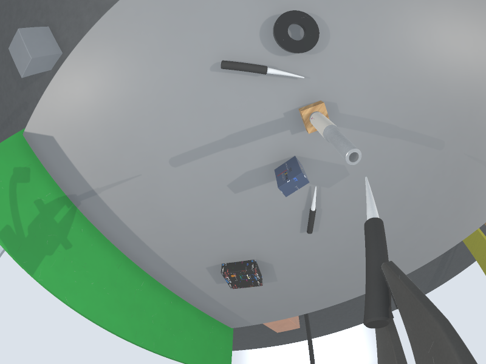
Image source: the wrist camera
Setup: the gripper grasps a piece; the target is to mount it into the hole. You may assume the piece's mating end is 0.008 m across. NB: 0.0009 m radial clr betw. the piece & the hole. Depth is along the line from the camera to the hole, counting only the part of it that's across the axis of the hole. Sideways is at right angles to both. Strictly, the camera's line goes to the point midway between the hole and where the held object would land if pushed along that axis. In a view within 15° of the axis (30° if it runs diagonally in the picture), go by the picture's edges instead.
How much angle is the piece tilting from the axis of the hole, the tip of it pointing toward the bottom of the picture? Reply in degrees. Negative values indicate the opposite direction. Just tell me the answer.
-14

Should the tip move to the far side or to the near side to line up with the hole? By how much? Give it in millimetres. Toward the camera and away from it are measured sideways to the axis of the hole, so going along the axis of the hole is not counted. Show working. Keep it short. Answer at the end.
Tip at (366, 177), hole at (353, 157)
Gap along the axis ≈ 32.8 mm
Pushed straight in, it lands at (349, 157)
Its miss has a component of 3.0 px to the near side
Scale that way ≈ 0.94 px/mm
Offset = 3.0 / 0.94 = 3.2 mm
Answer: 3.2 mm to the far side

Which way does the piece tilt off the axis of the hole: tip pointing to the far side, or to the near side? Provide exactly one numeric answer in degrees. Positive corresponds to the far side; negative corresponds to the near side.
+14
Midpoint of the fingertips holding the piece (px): (379, 273)
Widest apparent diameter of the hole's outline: 11 px
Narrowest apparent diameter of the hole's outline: 9 px
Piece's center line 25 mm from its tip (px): (369, 198)
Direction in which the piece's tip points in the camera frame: [0.36, -0.53, 0.76]
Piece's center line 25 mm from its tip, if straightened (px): (381, 198)
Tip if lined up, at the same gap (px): (371, 177)
